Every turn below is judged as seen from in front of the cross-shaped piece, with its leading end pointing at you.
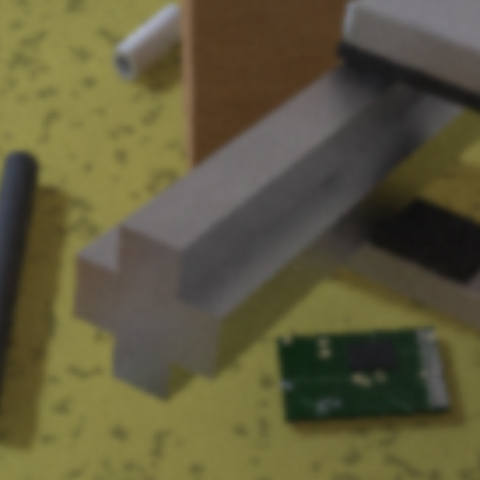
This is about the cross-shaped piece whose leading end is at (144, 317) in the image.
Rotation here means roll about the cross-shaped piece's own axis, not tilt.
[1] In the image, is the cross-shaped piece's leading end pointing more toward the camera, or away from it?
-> Toward
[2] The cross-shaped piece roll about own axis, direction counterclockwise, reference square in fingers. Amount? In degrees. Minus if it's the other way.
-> 2
